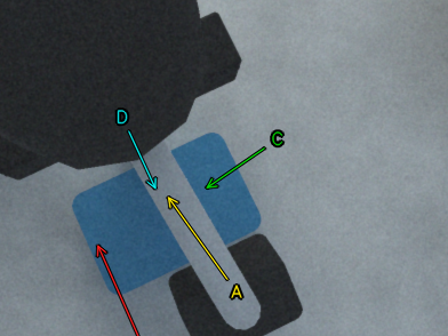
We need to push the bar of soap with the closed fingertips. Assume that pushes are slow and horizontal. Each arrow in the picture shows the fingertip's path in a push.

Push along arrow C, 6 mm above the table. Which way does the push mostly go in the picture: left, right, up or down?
left

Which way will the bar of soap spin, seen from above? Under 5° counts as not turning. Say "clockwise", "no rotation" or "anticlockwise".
no rotation
